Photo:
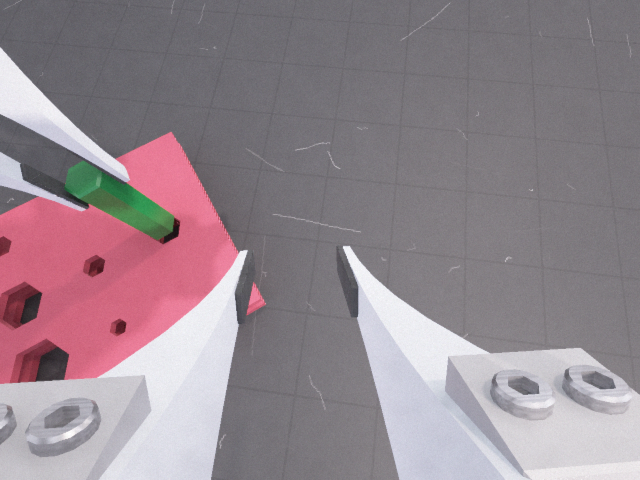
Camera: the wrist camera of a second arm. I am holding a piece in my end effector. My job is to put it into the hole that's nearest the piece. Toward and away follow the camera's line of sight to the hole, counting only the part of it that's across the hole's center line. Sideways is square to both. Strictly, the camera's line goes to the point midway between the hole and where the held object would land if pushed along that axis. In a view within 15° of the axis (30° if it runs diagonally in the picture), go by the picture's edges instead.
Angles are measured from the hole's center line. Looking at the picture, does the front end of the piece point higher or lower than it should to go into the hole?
higher
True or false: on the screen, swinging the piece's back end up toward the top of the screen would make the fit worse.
False
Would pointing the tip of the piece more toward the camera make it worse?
Yes
